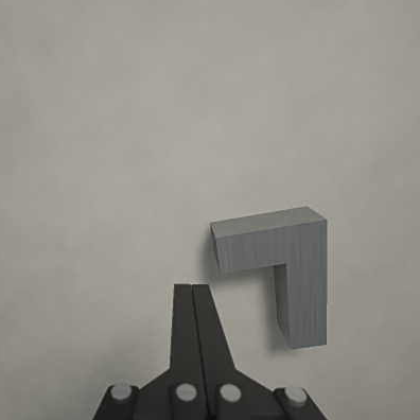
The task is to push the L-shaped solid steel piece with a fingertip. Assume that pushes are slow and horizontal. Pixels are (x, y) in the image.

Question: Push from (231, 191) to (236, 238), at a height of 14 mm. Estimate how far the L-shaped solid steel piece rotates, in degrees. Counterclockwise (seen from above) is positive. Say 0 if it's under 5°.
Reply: 9
